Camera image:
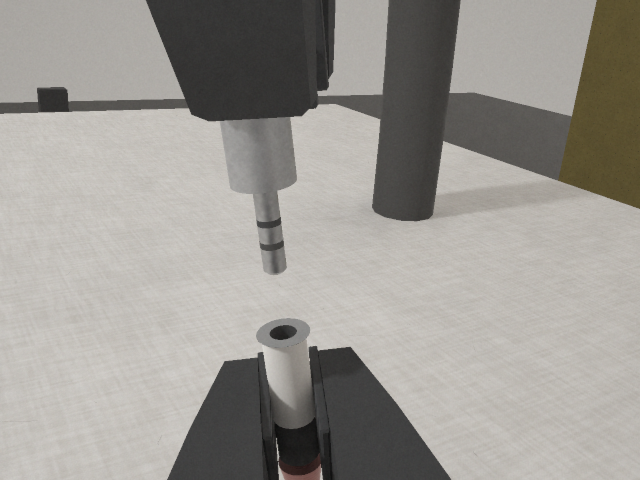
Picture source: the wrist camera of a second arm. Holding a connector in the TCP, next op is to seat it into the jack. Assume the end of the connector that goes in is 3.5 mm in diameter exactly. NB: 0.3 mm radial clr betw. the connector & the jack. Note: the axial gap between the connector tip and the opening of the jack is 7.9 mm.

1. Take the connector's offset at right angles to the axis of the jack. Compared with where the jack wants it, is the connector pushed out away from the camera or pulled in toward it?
Pushed out
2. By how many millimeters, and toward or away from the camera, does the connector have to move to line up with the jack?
4.5 mm toward the camera.
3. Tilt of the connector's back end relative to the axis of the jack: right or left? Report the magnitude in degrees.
0 degrees
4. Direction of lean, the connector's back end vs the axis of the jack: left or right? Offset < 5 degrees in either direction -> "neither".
neither
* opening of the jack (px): (283, 332)
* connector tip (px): (275, 271)
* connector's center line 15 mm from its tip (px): (262, 175)
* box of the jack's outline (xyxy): [269, 325, 296, 340]
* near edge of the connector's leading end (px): (276, 275)
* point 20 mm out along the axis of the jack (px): (266, 205)
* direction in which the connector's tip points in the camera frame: [0.09, 0.91, 0.40]
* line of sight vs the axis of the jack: 59 degrees
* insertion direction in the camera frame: [0.09, 0.91, 0.40]
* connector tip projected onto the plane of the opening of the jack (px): (281, 317)
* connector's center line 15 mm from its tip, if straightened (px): (262, 175)
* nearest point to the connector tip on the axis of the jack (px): (276, 285)
